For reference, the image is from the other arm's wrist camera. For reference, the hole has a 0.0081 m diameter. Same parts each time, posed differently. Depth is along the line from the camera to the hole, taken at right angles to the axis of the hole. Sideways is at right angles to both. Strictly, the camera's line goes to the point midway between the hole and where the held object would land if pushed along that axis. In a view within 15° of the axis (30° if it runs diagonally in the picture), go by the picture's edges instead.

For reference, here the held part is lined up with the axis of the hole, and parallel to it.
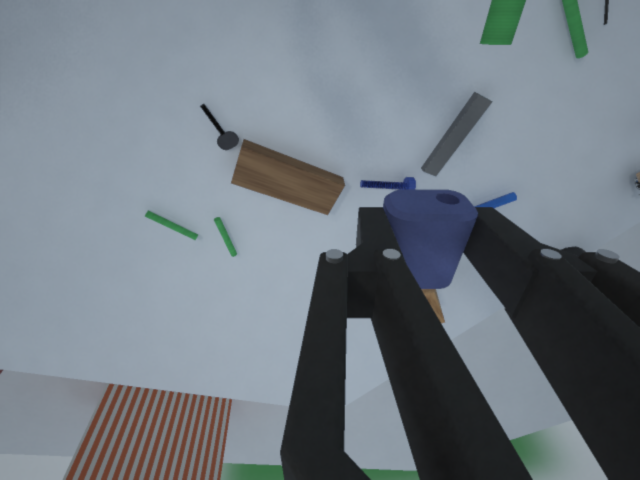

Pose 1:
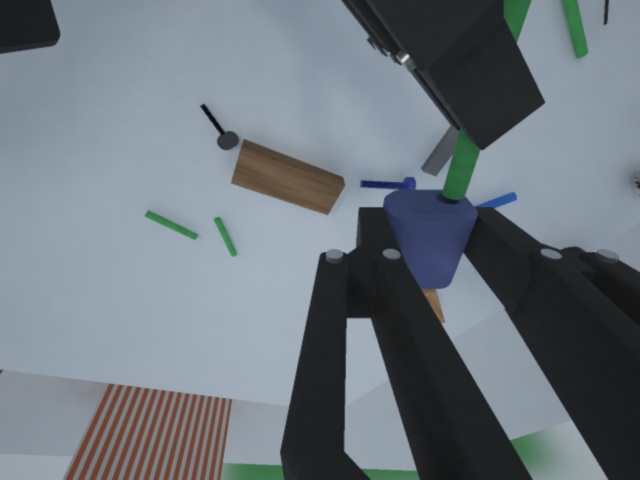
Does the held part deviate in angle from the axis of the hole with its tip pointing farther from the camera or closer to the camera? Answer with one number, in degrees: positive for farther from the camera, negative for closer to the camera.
-0.5
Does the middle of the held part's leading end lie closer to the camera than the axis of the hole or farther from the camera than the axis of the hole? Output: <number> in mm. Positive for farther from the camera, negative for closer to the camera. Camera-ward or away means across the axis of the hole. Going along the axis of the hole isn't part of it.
-0.1
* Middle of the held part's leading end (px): (453, 194)
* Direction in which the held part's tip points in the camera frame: [0.00, 0.80, 0.60]
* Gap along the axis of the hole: 1.9 mm

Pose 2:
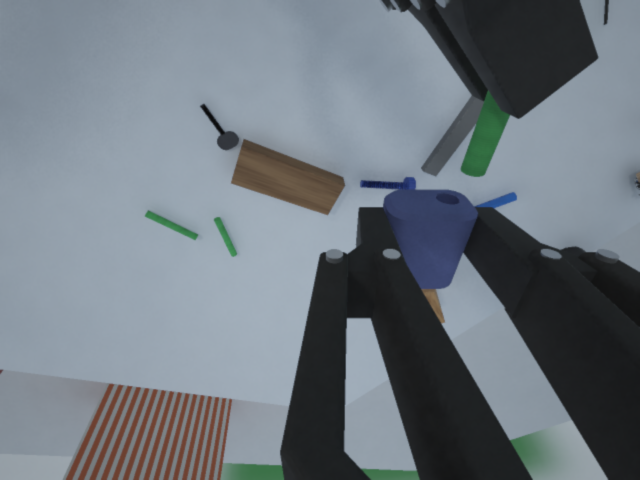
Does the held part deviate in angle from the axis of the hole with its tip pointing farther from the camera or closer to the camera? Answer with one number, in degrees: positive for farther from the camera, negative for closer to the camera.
5.5
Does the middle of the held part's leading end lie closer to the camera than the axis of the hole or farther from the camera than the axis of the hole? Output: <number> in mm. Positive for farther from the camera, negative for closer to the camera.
-1.5
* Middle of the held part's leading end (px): (472, 170)
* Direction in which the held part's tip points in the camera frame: [0.01, 0.73, 0.69]
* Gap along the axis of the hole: 12.3 mm

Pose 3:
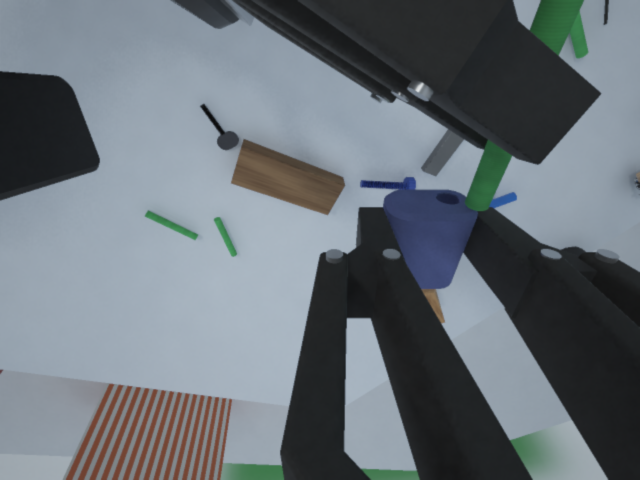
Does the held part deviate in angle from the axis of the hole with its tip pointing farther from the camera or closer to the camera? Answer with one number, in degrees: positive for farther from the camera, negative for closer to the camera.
8.5
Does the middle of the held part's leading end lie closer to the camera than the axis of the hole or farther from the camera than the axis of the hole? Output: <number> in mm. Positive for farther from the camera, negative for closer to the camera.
-2.4
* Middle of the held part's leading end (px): (476, 203)
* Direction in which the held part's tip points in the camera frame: [0.06, 0.70, 0.71]
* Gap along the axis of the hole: 1.6 mm

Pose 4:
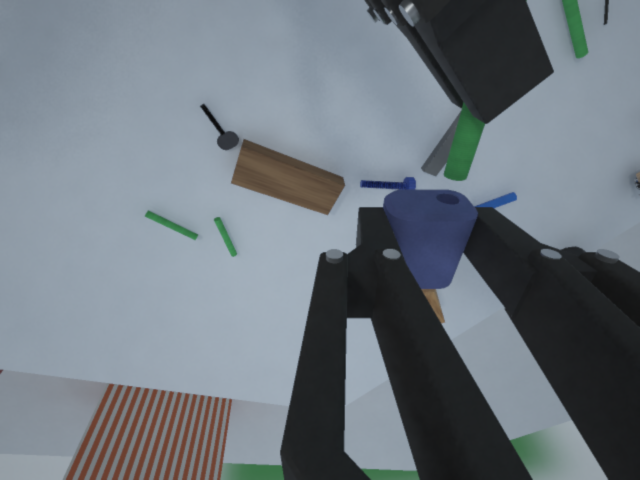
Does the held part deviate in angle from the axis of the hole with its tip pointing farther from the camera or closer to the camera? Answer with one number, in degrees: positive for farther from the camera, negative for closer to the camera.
0.2
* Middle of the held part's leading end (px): (455, 176)
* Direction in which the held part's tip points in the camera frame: [0.00, 0.79, 0.61]
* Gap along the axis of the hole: 8.8 mm
